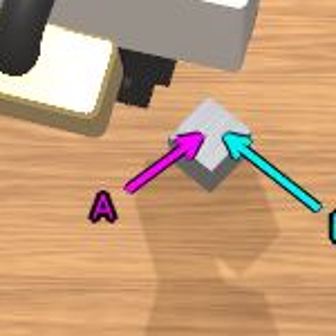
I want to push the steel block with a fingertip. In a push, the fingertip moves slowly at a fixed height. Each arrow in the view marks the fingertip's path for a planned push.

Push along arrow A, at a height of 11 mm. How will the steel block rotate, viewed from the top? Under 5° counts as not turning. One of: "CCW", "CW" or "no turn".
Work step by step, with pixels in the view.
The push goes from (129, 188) to (198, 137).
In the view, it goes mostly right.
The center of mass is at (209, 145).
The push's line passes above the center of mass.
Pushing right, above the center of mass, turns it clockwise.
Answer: CW
